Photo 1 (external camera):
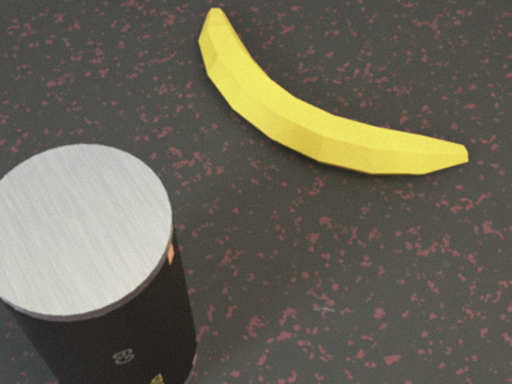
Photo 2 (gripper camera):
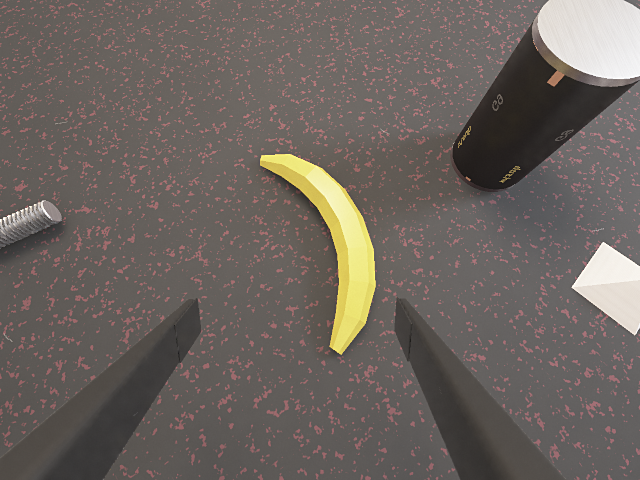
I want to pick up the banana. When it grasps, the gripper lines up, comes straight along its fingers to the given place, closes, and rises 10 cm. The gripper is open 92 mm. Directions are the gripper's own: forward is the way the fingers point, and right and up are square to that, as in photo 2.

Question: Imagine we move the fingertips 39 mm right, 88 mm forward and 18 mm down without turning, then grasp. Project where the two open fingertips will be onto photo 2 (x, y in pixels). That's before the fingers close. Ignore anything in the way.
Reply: [296, 278] and [417, 277]

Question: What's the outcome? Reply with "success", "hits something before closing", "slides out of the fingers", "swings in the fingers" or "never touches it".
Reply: success

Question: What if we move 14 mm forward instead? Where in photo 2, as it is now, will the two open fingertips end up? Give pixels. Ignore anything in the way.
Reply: [209, 301] and [389, 300]

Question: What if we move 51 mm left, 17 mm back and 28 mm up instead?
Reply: [46, 272] and [281, 271]
